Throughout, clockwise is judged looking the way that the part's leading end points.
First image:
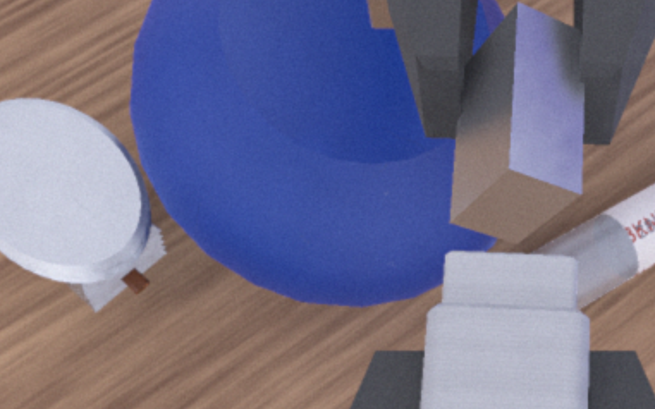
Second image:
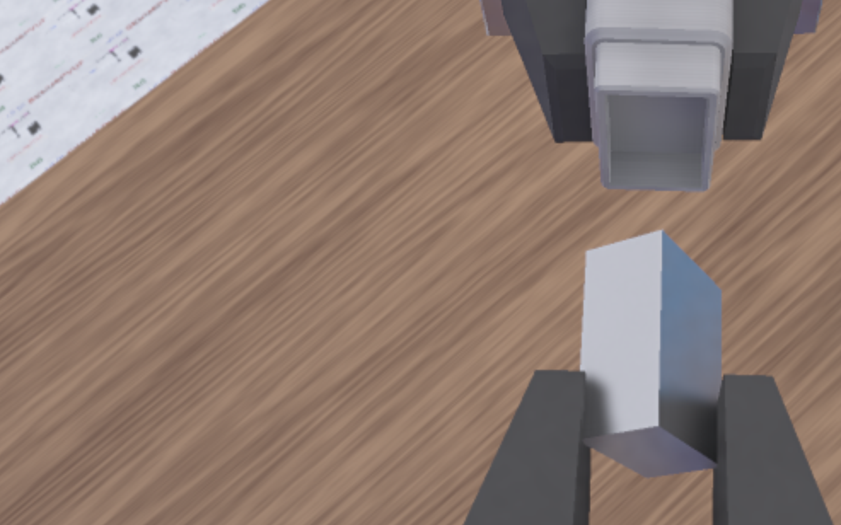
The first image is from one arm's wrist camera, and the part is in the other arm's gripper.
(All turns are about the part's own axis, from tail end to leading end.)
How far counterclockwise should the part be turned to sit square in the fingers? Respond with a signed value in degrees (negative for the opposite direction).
-30

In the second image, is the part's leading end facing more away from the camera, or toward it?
Away
